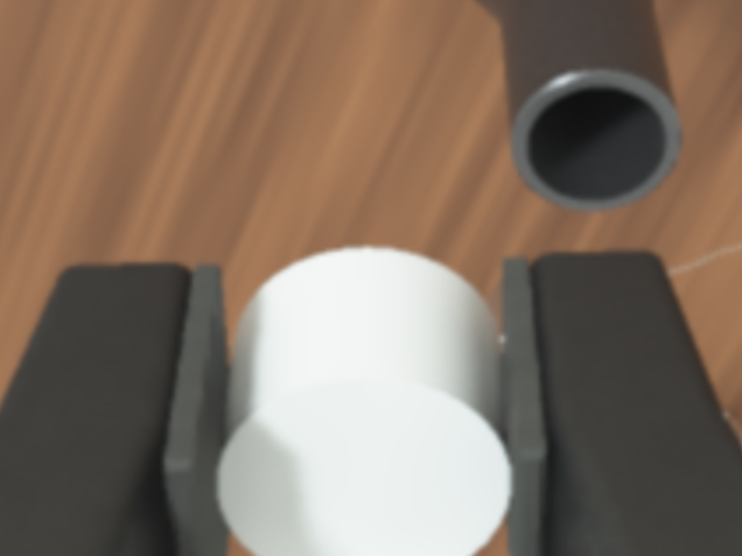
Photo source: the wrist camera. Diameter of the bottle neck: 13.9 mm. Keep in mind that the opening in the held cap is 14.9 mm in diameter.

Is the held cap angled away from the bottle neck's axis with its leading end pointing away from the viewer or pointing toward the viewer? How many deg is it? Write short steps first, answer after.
Leading end at (367, 352)
10 mm back along its center line: (365, 451)
If it were straight, that would be at (365, 452)
The difference has a component of 0.8 px toward the viewer
At about 11.05 px/mm, that's 0.8 / 11.05 = 0.1 mm
Its rear end leans asin(0.1 / 10) = 1° that way, so its leading end points away from the viewer
Final answer: away, 1 deg

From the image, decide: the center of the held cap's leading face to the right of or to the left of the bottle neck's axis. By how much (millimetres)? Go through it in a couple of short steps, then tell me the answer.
Leading end at (367, 352), bottle neck at (596, 144)
Gap along the axis ≈ 21.4 mm
Pushed straight on, it lands at (372, 175)
Its miss has a component of 226.1 px to the left
Scale that way ≈ 12.4 px/mm
Offset = 226.1 / 12.4 = 18.2 mm
Final answer: left, 18.2 mm

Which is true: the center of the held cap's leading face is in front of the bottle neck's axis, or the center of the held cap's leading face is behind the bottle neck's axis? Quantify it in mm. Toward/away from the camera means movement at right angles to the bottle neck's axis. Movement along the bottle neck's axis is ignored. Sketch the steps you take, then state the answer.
Leading end at (367, 352), bottle neck at (596, 144)
Gap along the axis ≈ 21.4 mm
Pushed straight on, it lands at (372, 175)
Its miss has a component of 16.2 px away from the viewer
Scale that way ≈ 10.1 px/mm
Offset = 16.2 / 10.1 = 1.6 mm
Final answer: behind, 1.6 mm
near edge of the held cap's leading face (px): (356, 246)
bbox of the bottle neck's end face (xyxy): [510, 72, 682, 213]
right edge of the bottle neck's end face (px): (682, 139)
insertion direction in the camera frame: [-0.05, -0.53, 0.85]
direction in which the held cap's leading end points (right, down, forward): [-0.05, -0.52, 0.85]
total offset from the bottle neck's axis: 18.3 mm
